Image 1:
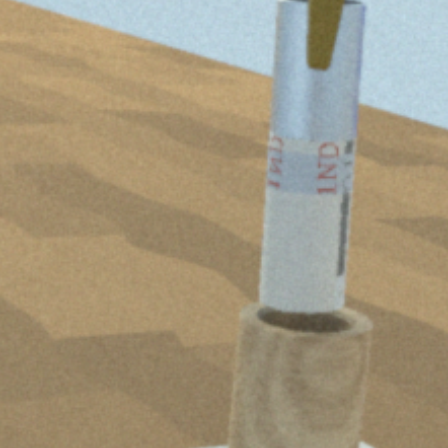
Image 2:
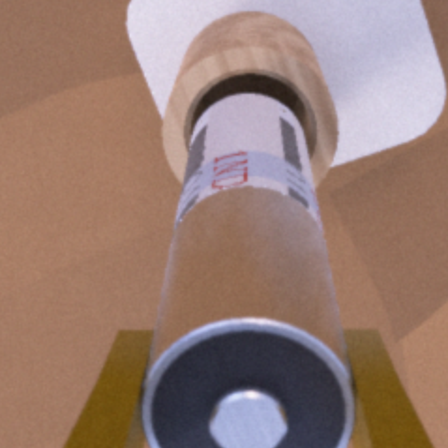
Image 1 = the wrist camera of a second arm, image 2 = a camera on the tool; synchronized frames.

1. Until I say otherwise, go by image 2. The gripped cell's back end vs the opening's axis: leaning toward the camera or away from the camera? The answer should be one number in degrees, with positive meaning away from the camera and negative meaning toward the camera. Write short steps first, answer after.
Tip at (248,147)
50 mm back along its center line: (248,319)
If it were straight, that would be at (248,305)
The difference has a component of 13.6 px away from the camera
At about 8.85 px/mm, that's 13.6 / 8.85 = 1.5 mm
Its back end leans asin(1.5 / 50) = 2° that way, so its tip points toward the camera
Answer: 2

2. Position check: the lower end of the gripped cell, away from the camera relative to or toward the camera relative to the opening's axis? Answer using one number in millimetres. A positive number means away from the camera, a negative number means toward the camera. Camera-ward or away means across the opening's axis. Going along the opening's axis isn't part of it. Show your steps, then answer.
Image 2: tip at (248,147), opening at (250,133)
Image 1: tip at (301,302), opening at (306,318)
Let g be the gap along the axis, d the offset away from image 2's camera, and s the offset to the right in image 2
s ≈ -0.4 mm
In image 2 it looks 2.3 mm out along the axis: 0.3 g + 0.95 d = 2.3
In image 1 it looks 3.2 mm out along the axis: 0.96 g - 0.05 d - 0.27 s = 3.2
Solving: g = 3.3 mm, d = 1.4 mm
Answer: 1.4

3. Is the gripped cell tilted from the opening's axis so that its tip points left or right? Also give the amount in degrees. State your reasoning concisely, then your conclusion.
Tip at (248,147)
50 mm back along its center line: (248,319)
If it were straight, that would be at (248,305)
The difference has a component of 0.3 px left
At about 9.88 px/mm, that's 0.3 / 9.88 = 0.0 mm
Its back end leans asin(0.0 / 50) = 0° that way
Answer: 0°
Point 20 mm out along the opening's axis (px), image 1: (315,228)
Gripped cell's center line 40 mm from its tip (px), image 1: (313,119)
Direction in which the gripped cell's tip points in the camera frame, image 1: [-0.08, 0.97, 0.22]
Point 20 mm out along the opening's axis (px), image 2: (251,176)
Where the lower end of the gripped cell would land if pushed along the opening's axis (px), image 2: (248,141)
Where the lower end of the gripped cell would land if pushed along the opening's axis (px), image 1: (300,317)

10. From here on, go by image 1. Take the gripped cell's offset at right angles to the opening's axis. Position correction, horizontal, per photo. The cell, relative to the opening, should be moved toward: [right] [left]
Right

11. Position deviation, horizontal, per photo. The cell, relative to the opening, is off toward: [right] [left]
Left
